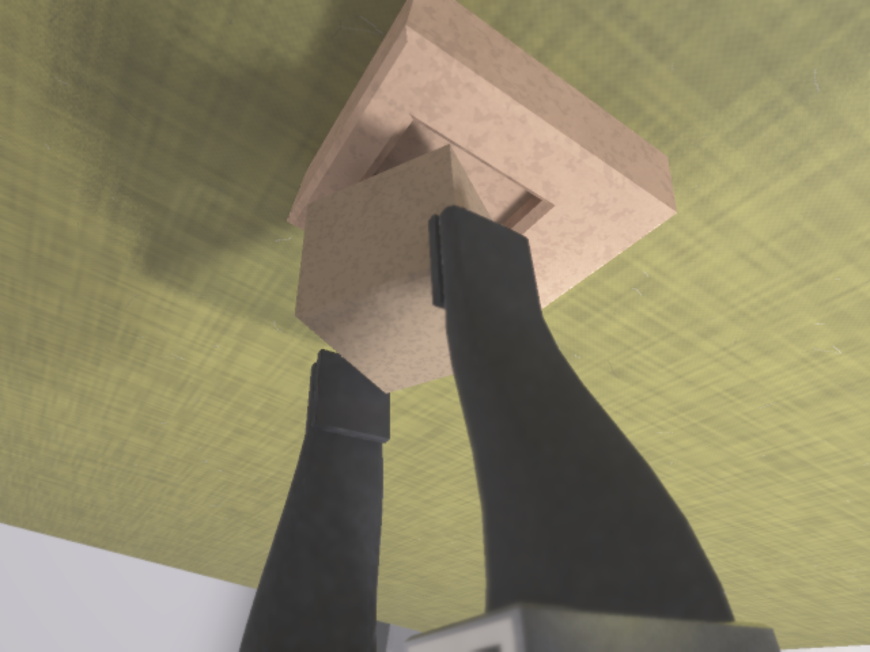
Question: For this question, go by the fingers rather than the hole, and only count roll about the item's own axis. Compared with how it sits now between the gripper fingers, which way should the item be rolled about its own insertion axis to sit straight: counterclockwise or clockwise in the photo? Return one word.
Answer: counterclockwise
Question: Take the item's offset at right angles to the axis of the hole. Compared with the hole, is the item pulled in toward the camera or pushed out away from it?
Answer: Pulled in
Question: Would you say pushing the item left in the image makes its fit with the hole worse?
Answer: Yes
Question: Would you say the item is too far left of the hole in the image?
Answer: Yes
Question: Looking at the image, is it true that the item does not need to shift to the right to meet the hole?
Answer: No
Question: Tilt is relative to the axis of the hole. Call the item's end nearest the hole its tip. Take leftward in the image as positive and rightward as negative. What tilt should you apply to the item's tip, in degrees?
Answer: -10°
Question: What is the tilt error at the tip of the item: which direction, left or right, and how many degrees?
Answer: Left, 10°
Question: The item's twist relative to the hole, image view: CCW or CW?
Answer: CW
